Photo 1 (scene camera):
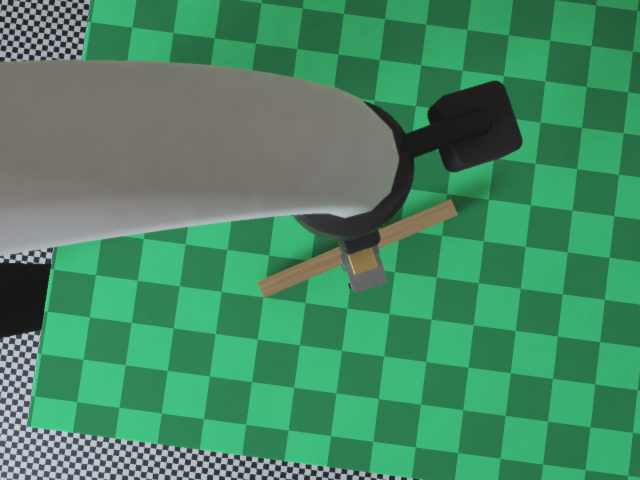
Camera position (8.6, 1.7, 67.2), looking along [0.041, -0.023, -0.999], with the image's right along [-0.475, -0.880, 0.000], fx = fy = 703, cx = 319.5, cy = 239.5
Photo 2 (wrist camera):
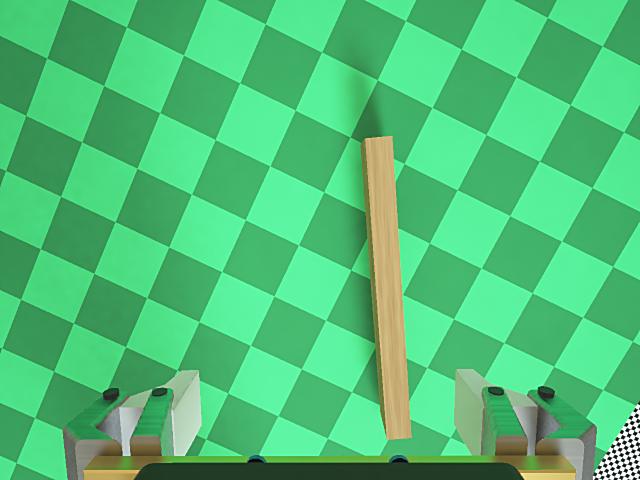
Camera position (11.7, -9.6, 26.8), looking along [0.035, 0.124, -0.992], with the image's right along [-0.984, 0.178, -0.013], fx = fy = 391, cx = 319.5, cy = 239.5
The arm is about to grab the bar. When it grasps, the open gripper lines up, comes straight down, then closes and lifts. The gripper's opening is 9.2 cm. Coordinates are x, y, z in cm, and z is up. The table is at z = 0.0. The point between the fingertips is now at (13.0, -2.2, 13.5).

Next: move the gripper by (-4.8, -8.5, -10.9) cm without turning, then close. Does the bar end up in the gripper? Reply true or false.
true

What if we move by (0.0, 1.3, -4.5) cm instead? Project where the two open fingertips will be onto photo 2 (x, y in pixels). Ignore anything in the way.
(235, 374) and (427, 373)

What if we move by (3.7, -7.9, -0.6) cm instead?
(57, 201) and (316, 198)

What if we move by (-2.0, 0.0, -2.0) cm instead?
(262, 364) and (487, 363)

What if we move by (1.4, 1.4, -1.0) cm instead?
(181, 423) and (415, 423)

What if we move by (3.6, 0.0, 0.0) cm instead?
(104, 414) and (355, 413)

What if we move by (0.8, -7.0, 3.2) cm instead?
(75, 219) and (427, 216)
